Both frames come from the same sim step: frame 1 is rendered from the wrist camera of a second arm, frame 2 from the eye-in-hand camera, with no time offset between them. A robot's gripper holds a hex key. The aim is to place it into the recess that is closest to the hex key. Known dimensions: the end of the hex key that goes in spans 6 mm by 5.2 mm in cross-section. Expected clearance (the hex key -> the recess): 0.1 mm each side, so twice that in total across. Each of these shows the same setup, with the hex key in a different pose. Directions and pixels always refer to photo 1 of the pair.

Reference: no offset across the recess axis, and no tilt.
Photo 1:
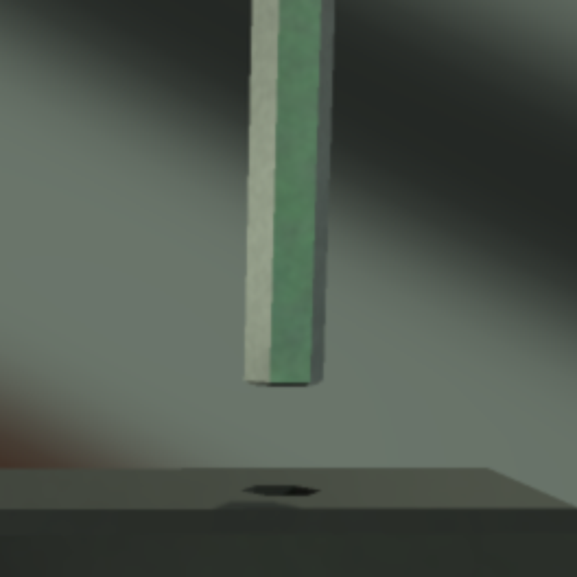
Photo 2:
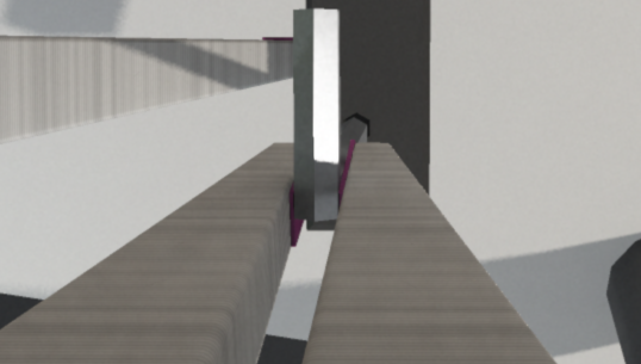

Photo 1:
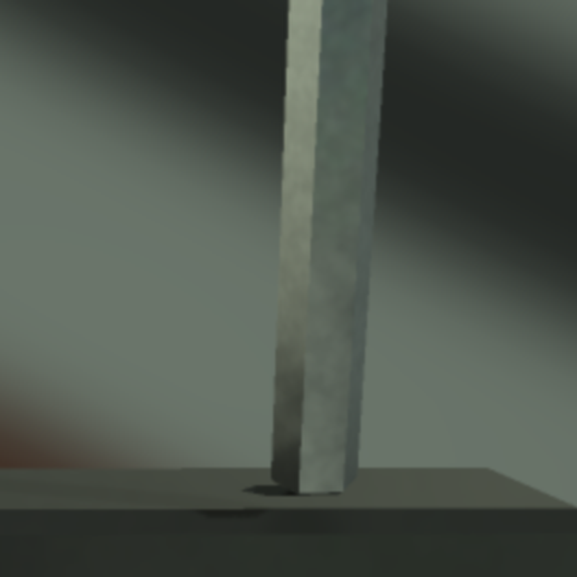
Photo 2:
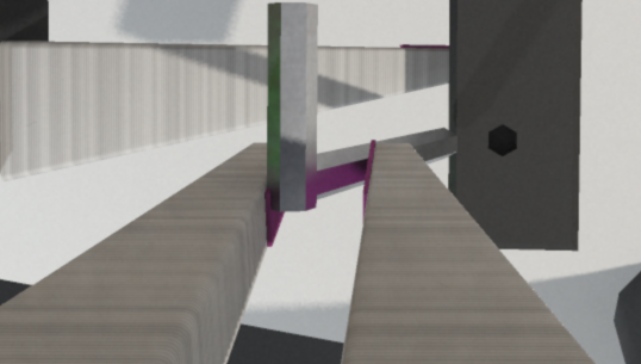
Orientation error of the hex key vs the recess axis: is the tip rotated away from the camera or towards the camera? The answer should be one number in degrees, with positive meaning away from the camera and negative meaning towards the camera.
+15
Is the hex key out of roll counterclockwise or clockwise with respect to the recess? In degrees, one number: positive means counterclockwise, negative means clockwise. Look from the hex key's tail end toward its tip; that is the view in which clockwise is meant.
0
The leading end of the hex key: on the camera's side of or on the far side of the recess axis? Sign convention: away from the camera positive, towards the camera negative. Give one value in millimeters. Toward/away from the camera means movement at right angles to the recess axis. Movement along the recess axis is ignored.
-10.7
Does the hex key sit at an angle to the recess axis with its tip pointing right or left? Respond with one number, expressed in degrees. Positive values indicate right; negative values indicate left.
-1
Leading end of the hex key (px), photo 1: [313, 482]

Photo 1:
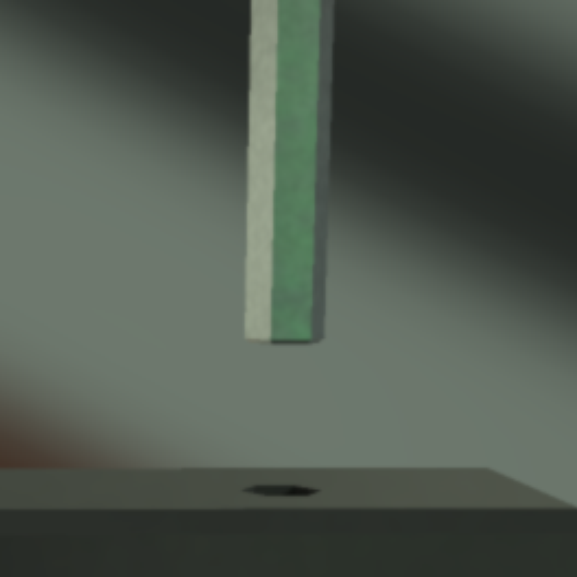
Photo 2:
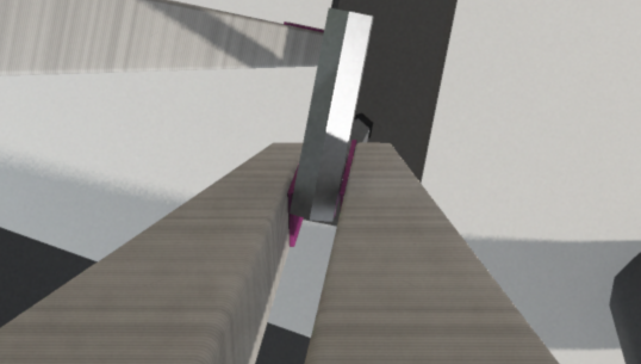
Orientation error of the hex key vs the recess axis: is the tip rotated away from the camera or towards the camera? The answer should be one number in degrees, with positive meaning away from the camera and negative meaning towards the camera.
0
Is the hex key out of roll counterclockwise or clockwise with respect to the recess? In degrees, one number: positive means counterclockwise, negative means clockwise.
0
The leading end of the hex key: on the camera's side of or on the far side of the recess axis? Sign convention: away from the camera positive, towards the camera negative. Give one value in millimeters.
0.0
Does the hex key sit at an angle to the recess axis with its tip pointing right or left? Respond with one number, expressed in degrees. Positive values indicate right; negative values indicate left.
0
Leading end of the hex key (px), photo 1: [284, 342]

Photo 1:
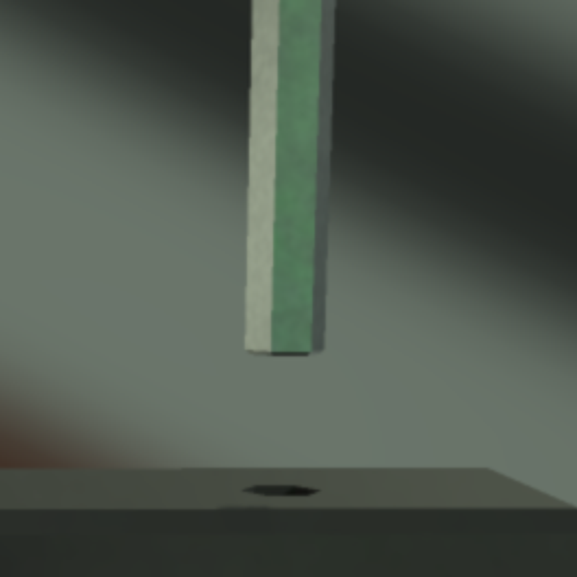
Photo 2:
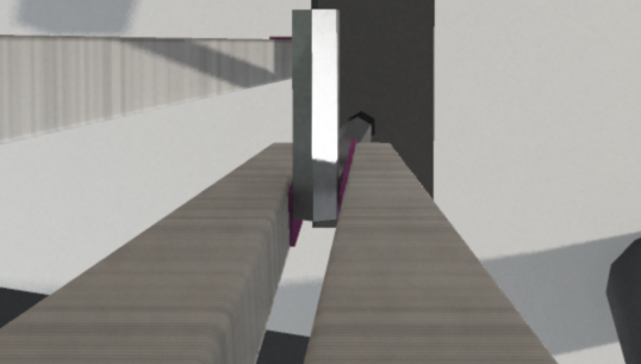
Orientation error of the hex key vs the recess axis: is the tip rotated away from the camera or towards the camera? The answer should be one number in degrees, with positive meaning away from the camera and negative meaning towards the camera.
0
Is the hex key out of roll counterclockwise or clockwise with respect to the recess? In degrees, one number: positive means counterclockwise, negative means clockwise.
0
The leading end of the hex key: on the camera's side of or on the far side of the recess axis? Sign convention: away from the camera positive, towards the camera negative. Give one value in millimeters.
0.0
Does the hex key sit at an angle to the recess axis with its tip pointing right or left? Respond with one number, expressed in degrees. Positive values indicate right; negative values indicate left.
0
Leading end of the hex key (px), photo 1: [284, 354]
